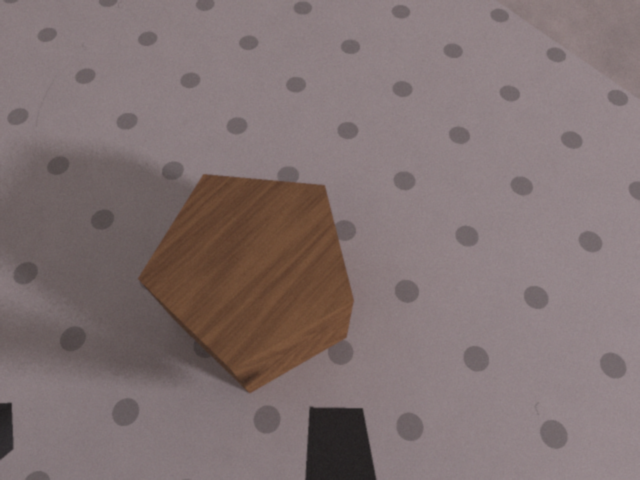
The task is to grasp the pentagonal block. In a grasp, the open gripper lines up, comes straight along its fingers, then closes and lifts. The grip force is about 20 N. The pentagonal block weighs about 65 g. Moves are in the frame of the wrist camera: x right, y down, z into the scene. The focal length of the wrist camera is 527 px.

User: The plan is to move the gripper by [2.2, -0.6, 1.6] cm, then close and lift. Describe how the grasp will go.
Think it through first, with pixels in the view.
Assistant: Open fingertips: [117, 387] and [383, 390]
Their height above the table: 2.0 cm
Way in: clear.
The fingers overlap it by 0.7 cm from their tips.
They only catch its edge, so the first finger pushes it aside.
Answer: A finger catches its edge, and pushes it aside.
